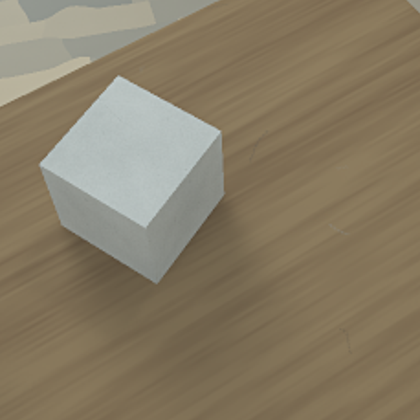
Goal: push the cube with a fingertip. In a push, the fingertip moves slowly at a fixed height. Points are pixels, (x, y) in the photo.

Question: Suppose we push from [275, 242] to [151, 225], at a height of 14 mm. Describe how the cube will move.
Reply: It slides, and turns clockwise by about 25° (seen from above).
